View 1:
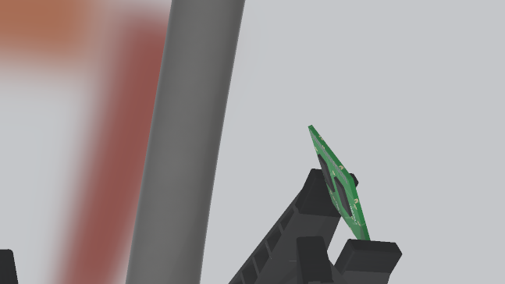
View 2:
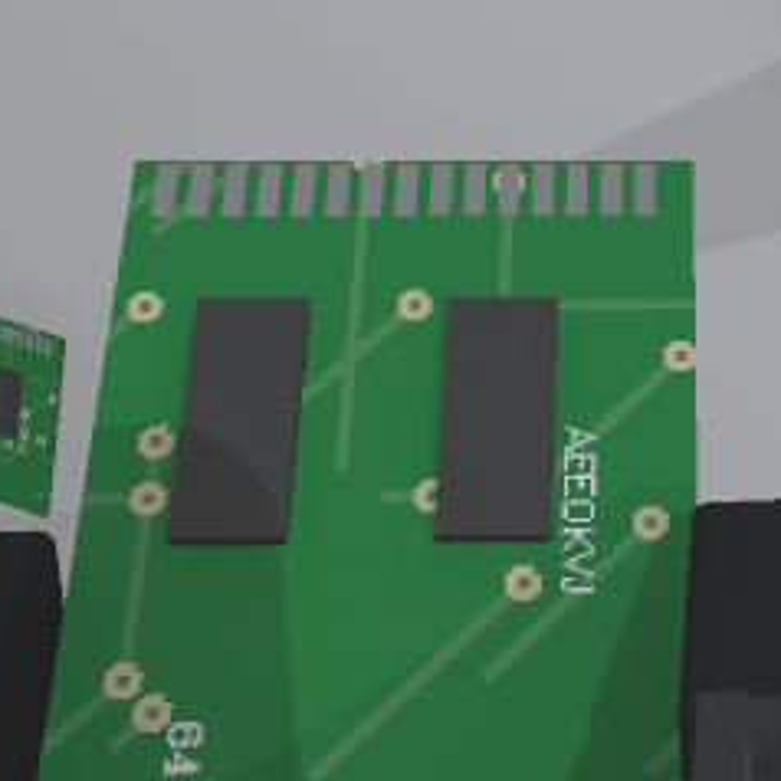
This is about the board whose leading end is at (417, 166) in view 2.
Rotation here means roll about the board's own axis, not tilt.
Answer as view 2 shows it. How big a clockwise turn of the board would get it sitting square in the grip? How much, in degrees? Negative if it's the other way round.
-5

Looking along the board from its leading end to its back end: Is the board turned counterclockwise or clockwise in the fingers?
Counterclockwise

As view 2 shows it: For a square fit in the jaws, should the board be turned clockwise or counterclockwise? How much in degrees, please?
5 degrees counterclockwise

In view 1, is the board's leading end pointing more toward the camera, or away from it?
Toward

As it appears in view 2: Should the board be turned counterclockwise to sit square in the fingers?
Yes
